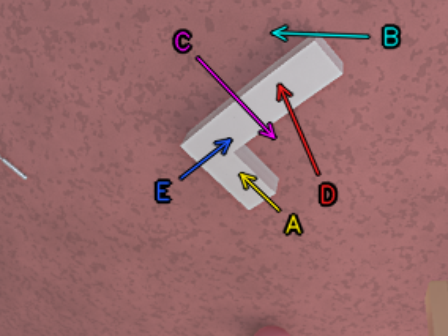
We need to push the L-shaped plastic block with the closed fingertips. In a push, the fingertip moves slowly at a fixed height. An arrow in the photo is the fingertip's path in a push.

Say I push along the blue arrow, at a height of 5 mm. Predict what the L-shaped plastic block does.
It slides along with almost no turn.
